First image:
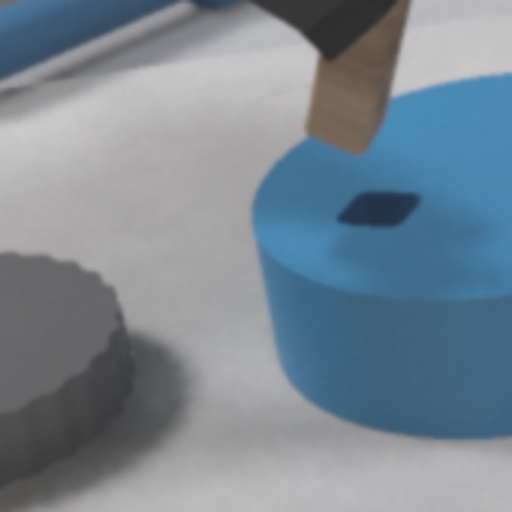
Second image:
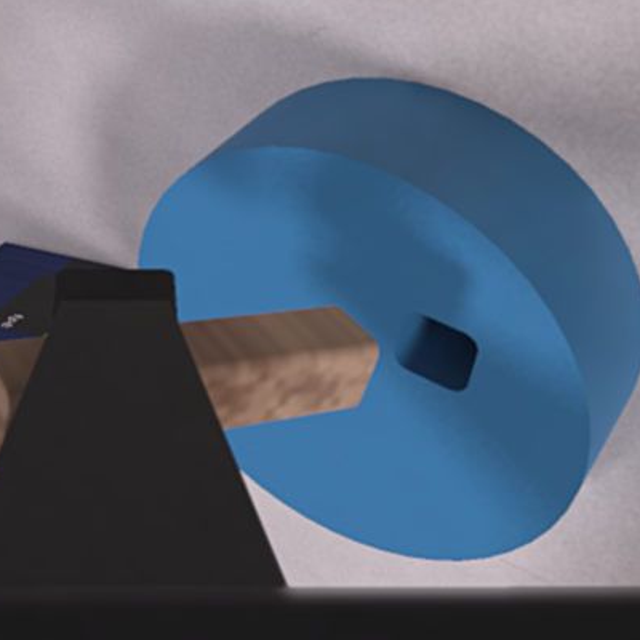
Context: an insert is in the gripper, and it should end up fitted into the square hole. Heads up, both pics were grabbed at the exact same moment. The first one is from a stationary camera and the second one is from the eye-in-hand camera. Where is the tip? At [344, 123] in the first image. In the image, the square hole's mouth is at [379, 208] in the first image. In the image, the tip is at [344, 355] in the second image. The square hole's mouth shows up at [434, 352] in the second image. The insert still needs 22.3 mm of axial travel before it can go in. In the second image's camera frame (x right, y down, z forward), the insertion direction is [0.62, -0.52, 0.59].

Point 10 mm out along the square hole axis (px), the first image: [369, 152]
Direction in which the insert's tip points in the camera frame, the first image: [-0.23, 0.60, 0.76]
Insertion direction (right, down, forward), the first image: [0.09, 0.88, 0.46]
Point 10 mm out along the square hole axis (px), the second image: [403, 392]
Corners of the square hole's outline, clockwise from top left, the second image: [404, 306], [481, 340], [464, 397], [391, 362]
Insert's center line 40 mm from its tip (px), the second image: [53, 396]
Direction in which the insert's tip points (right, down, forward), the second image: [0.87, -0.07, 0.49]
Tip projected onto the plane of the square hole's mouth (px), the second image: [424, 263]
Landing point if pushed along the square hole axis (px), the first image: [367, 254]
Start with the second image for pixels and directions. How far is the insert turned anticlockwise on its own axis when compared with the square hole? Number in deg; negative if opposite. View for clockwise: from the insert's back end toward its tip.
0
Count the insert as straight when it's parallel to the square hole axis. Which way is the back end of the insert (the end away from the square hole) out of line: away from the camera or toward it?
Toward it
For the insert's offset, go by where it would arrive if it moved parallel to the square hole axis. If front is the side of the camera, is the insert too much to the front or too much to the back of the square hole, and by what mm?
Too much to the front, 12.2 mm.
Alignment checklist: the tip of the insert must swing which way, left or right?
left
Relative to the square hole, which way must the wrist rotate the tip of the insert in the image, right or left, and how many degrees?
Left, 29 degrees
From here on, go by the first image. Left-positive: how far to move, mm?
-3.0 mm
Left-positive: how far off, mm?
3.0 mm
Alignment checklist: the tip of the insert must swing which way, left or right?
right
